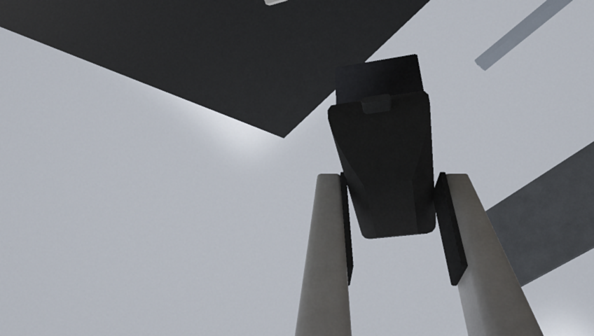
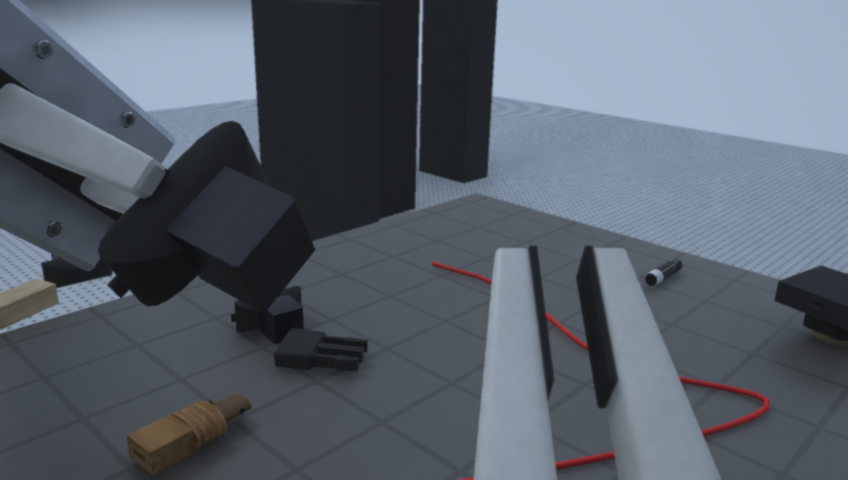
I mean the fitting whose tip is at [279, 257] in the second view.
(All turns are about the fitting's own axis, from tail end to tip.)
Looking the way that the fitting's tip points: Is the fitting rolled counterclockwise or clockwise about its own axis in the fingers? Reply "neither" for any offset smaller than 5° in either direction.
Counterclockwise
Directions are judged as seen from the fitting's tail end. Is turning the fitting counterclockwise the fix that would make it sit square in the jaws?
No
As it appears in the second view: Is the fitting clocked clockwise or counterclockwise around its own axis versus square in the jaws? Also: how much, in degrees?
Clockwise, 14.1°
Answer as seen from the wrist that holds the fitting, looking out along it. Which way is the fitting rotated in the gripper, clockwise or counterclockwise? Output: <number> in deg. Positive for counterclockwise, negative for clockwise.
14.1
